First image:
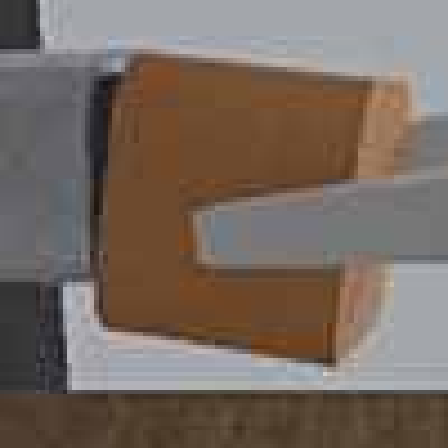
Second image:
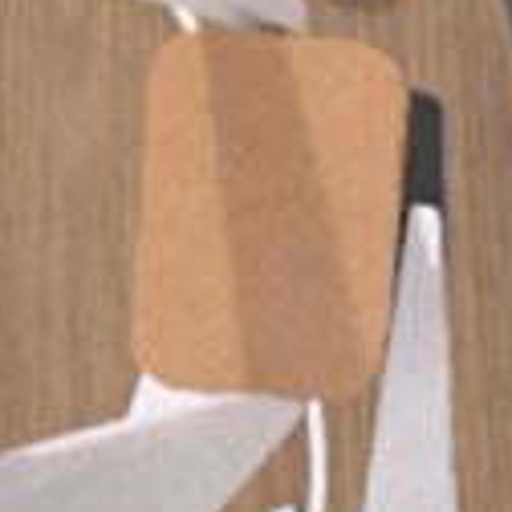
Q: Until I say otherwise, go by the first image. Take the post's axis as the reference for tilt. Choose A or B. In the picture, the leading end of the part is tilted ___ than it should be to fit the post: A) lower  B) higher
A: B

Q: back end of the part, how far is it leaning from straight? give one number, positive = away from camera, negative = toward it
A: -2°

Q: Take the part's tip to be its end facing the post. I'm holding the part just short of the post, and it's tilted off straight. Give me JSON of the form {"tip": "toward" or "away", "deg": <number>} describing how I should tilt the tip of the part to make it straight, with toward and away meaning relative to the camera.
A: {"tip": "toward", "deg": 2}

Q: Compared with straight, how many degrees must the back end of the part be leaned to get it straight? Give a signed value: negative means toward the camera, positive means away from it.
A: +2°

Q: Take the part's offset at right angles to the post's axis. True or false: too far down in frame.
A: True

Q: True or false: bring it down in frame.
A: False

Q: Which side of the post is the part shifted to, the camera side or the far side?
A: The far side, 0.9 mm.

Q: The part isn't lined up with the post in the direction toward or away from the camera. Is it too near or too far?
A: Too far
